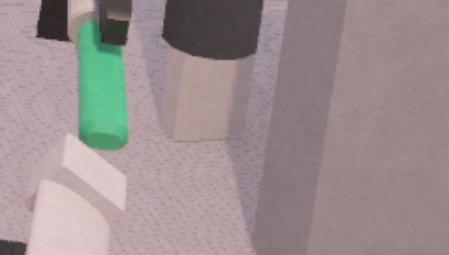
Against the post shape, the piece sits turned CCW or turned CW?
CW
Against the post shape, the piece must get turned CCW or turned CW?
CCW
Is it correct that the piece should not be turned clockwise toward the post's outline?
Yes
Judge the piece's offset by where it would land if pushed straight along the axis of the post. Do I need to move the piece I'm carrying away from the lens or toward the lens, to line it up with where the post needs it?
I need to move it away from the lens.
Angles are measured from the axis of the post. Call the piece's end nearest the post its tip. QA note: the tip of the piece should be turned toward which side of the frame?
Left
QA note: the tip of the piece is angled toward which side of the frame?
Right
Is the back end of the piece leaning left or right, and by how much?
Left, 5°
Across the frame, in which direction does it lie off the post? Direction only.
left
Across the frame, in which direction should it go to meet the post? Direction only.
right
